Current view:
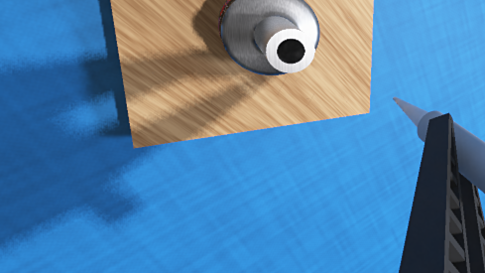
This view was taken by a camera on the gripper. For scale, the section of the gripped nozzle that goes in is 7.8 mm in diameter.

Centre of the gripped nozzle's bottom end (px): [394, 98]
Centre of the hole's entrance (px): [291, 51]
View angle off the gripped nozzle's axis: 33 degrees
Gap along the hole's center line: 15 mm
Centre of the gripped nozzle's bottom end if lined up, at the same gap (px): [301, 61]
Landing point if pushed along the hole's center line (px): [379, 86]
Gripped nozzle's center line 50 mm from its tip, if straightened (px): [467, 153]

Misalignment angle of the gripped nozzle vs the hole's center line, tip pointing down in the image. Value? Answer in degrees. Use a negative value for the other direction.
0

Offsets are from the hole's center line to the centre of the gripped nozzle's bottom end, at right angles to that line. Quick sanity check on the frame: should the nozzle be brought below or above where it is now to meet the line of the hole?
Above
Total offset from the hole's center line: 39 mm
